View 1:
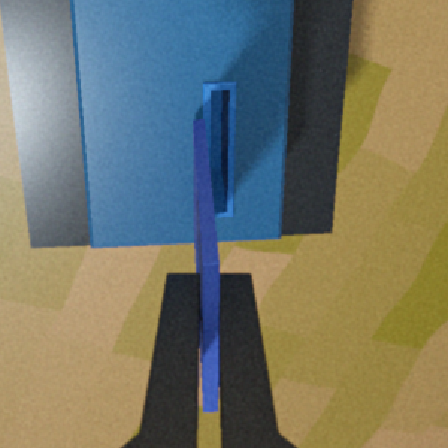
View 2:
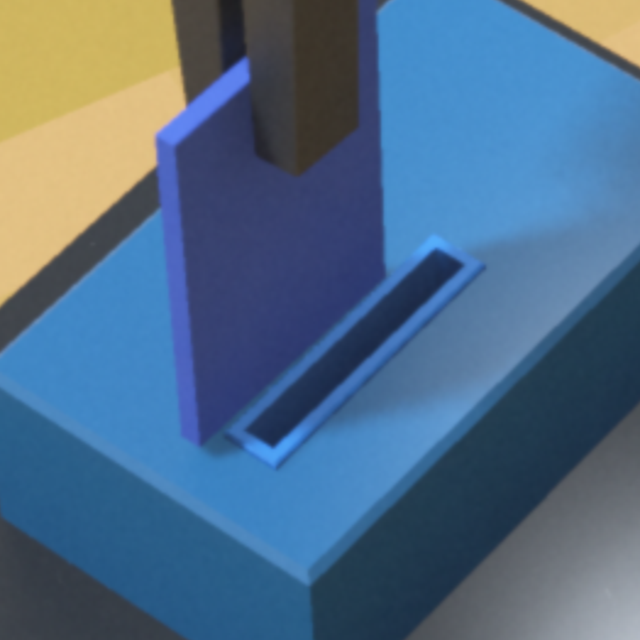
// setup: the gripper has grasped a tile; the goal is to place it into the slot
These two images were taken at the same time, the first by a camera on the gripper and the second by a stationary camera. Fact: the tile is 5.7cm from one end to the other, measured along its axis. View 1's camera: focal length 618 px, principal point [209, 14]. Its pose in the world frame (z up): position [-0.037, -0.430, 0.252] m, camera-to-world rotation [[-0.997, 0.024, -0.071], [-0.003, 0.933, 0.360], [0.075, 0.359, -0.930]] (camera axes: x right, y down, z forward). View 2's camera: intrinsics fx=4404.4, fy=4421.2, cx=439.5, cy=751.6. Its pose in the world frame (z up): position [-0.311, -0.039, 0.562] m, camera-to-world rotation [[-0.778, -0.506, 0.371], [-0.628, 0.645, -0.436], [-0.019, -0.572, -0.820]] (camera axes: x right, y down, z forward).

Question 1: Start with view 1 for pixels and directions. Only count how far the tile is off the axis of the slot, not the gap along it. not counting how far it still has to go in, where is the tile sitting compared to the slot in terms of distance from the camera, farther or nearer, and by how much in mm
farther, 7 mm

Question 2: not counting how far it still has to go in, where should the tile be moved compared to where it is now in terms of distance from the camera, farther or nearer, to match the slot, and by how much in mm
nearer, 7 mm

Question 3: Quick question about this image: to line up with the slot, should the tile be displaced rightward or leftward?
It should be displaced rightward.

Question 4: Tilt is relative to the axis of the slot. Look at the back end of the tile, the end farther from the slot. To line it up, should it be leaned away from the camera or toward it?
Away
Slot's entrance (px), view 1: [219, 153]
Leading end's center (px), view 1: [198, 179]
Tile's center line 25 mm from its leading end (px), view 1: [203, 237]
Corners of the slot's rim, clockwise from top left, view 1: [210, 90], [229, 89], [227, 212], [209, 213]
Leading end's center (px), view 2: [285, 357]
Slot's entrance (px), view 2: [356, 346]
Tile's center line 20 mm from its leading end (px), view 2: [279, 254]
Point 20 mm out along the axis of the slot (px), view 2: [350, 248]
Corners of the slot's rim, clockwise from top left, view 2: [243, 430], [435, 246], [466, 264], [273, 449]
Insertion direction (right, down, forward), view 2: [0.02, 0.57, 0.82]
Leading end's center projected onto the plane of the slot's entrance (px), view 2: [285, 360]
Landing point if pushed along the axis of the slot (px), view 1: [198, 177]

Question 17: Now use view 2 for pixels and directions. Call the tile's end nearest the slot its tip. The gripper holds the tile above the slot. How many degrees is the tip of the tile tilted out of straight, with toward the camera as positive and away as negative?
+2°

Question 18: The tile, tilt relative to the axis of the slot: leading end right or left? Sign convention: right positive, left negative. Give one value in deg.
-1
